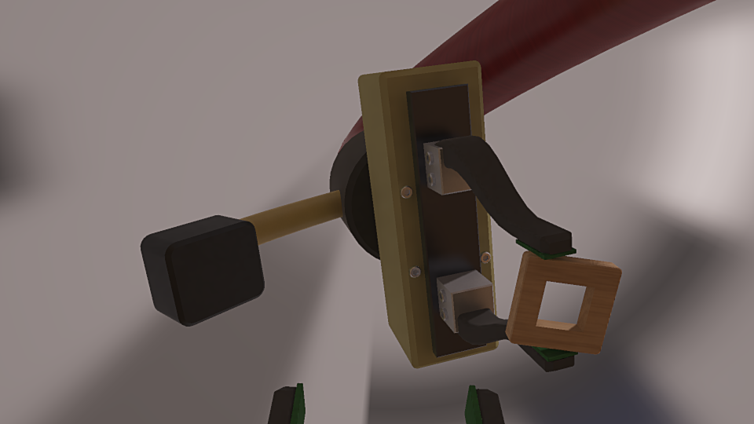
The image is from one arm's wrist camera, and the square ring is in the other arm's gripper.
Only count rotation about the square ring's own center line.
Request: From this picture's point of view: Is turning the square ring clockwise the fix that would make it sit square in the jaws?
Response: No
